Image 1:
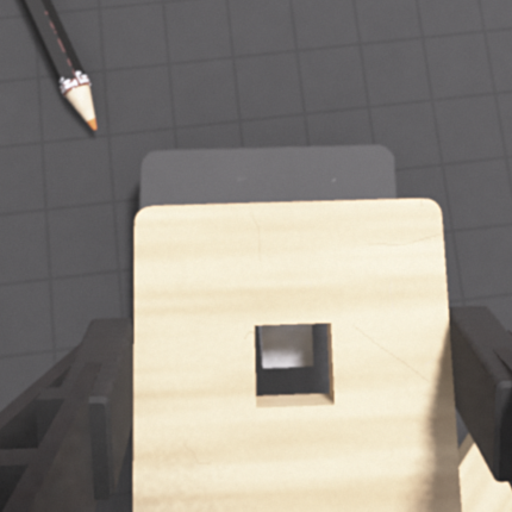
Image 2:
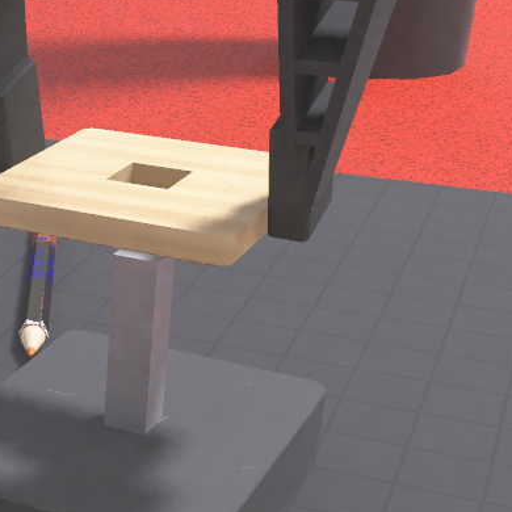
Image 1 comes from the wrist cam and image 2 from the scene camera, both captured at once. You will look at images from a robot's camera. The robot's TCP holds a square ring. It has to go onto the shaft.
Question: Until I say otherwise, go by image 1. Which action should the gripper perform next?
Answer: It's lined up and straight, so slide it straight on.

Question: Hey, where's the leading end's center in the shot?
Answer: (291, 355)

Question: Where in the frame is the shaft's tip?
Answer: (287, 340)

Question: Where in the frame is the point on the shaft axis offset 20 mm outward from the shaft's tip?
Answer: (297, 376)

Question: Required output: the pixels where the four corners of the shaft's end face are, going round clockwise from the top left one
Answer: (261, 315), (311, 313), (313, 366), (262, 367)

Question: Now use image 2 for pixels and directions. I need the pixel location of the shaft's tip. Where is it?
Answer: (144, 251)

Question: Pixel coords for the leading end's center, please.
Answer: (147, 203)

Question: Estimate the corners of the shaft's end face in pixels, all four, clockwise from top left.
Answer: (113, 254), (132, 240), (176, 247), (157, 262)

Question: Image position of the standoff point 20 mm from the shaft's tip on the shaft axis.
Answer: (152, 137)

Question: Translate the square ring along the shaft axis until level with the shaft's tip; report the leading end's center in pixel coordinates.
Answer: (144, 251)

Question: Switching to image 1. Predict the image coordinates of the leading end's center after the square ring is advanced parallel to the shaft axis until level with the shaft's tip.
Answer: (287, 341)
